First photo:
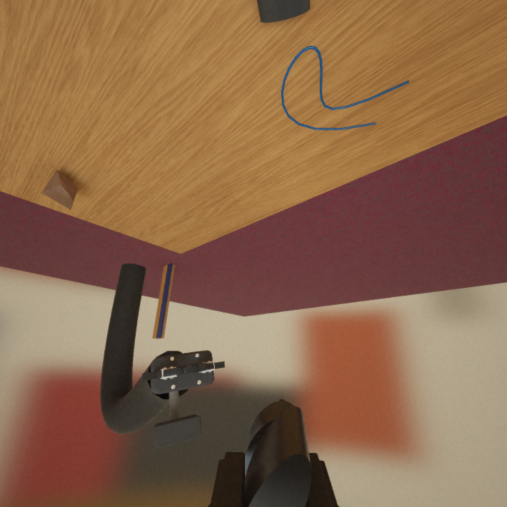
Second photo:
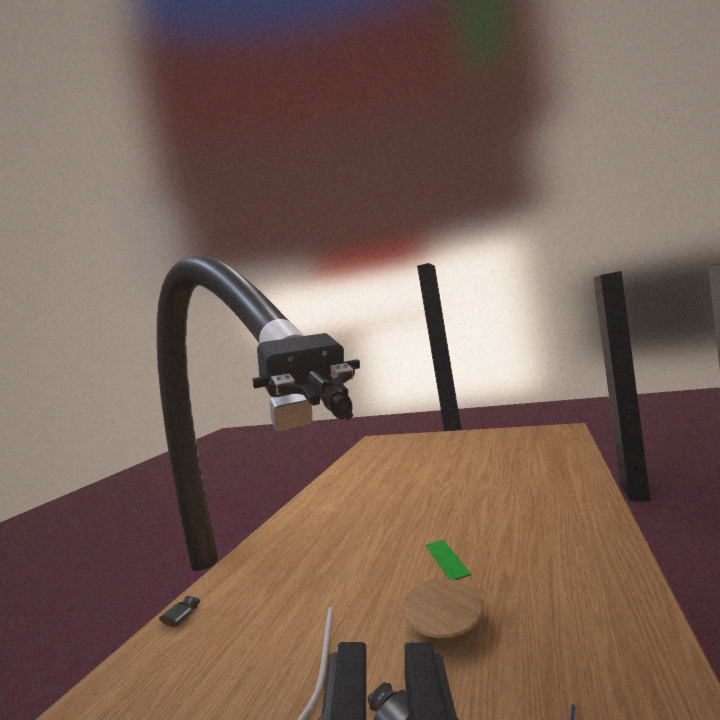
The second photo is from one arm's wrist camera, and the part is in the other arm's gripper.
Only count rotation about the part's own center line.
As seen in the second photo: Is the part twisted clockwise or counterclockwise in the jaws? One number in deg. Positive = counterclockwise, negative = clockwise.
27
